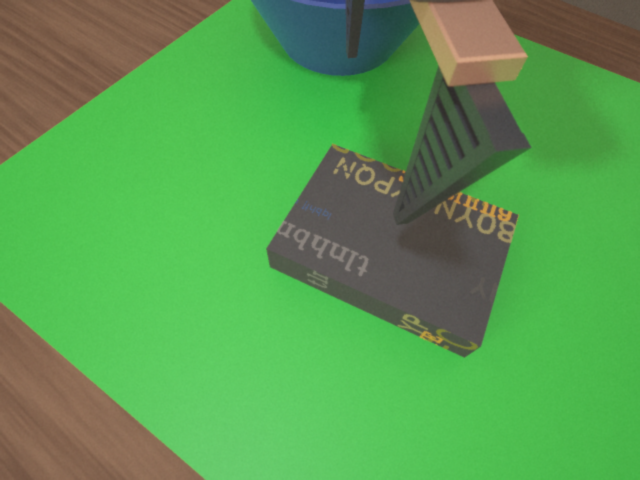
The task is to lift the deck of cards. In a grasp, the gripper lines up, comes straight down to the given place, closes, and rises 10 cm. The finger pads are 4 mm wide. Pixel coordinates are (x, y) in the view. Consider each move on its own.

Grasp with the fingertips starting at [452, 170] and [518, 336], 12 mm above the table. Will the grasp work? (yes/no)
no

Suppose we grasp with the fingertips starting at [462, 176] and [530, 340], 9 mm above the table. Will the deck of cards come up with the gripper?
No.
